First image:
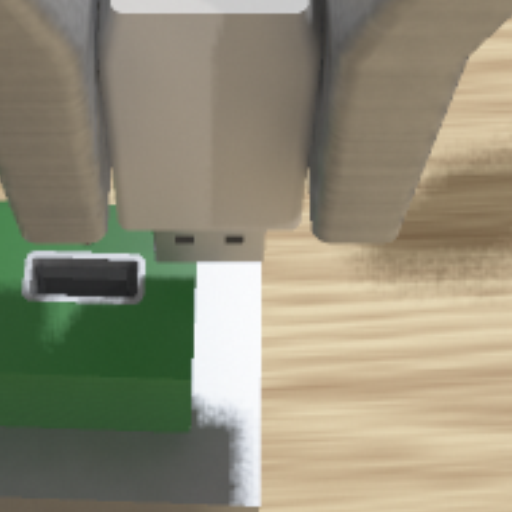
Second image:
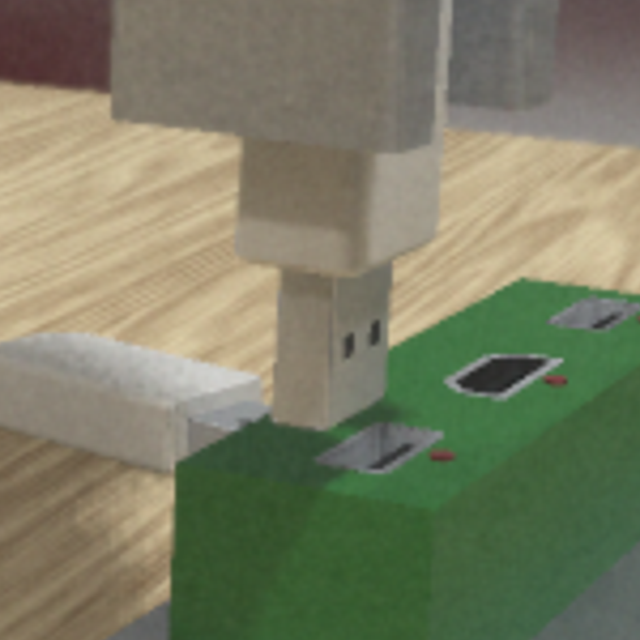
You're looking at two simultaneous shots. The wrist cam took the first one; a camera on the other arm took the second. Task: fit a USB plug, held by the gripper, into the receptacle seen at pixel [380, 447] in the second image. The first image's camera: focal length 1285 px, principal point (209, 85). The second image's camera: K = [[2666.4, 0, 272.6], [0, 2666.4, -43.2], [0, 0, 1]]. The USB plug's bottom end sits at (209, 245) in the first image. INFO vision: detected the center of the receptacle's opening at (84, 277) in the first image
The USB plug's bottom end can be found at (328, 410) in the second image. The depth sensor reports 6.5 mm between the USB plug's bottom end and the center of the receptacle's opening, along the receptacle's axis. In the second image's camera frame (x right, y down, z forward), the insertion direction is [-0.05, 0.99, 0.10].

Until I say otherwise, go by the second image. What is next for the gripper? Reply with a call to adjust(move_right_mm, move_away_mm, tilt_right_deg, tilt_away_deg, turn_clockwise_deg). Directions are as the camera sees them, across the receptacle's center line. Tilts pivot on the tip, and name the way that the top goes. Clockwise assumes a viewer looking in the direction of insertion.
adjust(4.1, 13.6, -1, -1, 2)

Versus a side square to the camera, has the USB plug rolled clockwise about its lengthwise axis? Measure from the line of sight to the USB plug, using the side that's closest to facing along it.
Yes

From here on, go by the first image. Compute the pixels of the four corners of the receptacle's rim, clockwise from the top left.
(33, 256), (138, 260), (136, 298), (28, 294)

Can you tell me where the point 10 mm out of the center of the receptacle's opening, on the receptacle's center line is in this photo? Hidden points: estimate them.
(78, 237)

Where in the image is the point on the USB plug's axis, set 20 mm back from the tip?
(209, 151)

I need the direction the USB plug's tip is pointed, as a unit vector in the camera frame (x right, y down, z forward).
[0.00, 0.56, 0.83]

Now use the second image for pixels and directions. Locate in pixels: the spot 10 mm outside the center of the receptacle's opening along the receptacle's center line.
(387, 324)

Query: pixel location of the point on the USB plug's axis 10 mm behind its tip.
(336, 278)

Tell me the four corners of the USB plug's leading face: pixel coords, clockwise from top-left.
(269, 423), (330, 390), (385, 398), (326, 433)

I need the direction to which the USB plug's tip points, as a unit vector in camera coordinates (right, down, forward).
[-0.06, 0.99, 0.08]

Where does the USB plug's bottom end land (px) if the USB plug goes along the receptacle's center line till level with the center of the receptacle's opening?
(324, 496)

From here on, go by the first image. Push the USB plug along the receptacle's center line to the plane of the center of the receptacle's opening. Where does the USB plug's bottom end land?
(208, 271)
